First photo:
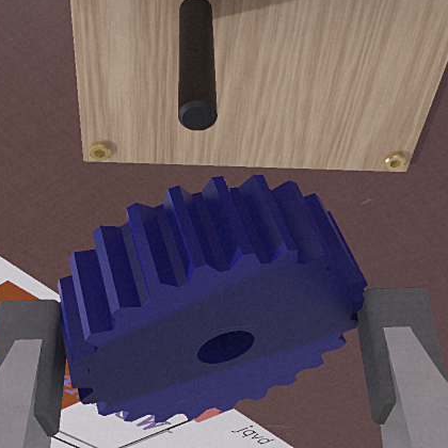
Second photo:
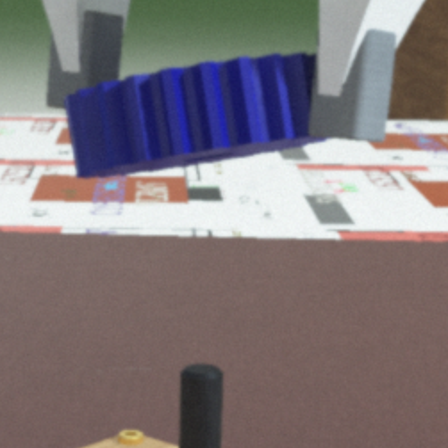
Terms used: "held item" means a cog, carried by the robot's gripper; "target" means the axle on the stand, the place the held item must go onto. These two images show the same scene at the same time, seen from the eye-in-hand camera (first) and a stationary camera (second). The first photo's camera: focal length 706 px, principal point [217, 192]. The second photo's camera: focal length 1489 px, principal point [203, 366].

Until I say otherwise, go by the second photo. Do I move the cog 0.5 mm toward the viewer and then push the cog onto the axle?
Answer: No. Swing the cog's back end 10.2° to the right and 11.4° toward the viewer, pivoting on its leading end. Then make that move, and slide it straight on.

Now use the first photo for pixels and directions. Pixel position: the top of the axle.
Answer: [197, 118]

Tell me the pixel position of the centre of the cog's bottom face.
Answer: [201, 274]

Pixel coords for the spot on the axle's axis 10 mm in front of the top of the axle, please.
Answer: [198, 150]

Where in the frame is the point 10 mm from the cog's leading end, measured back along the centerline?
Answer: [217, 322]

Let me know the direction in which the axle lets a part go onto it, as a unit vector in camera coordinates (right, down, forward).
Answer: [-0.03, -0.72, 0.69]

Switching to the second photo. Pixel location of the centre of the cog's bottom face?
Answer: [208, 157]

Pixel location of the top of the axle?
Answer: [201, 368]

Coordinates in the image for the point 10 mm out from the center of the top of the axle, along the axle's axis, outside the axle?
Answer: [202, 319]

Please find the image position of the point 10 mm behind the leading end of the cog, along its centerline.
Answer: [199, 104]

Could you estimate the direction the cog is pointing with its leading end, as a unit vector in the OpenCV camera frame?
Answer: [0.16, 0.98, 0.09]

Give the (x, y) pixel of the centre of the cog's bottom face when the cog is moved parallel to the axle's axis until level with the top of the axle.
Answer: [203, 367]

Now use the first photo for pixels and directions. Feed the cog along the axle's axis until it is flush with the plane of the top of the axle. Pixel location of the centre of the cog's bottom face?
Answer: [198, 121]

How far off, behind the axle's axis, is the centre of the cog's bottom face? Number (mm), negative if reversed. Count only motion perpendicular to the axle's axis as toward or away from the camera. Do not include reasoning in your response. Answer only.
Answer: 0.6

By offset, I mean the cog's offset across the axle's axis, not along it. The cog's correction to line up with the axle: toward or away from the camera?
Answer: Toward
